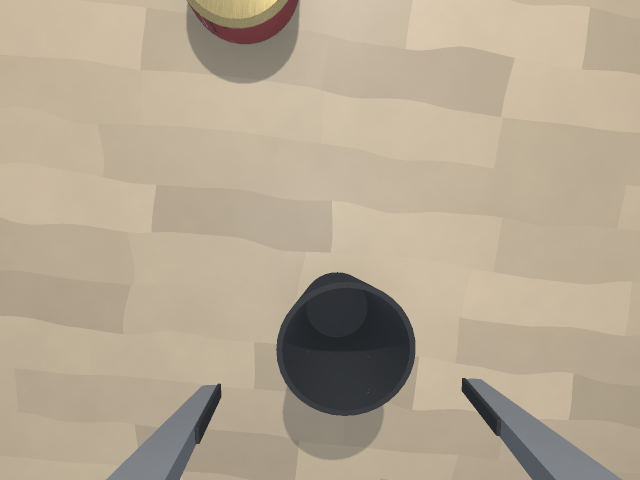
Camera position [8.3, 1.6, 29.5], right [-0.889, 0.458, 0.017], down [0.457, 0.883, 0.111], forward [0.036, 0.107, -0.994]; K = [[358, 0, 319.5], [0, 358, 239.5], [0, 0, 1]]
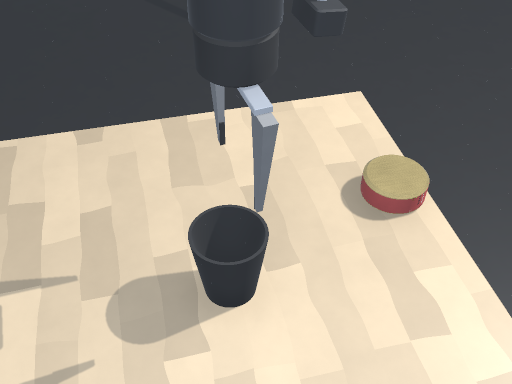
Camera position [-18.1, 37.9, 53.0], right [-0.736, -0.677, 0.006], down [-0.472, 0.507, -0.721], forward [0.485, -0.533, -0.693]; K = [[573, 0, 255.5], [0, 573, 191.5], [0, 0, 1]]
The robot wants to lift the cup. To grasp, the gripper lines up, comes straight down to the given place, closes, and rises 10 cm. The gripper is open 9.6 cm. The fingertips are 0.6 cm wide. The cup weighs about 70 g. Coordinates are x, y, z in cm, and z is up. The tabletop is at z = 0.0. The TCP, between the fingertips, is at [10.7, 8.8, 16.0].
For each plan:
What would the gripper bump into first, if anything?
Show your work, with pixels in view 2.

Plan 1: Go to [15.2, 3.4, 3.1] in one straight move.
Path of the gripper's tip: [238, 174] to [244, 215]
Height above the table: 16.0 cm to 3.1 cm
After 9.3 cm, a finger hits the cup at [263, 235].
Answer: The cup
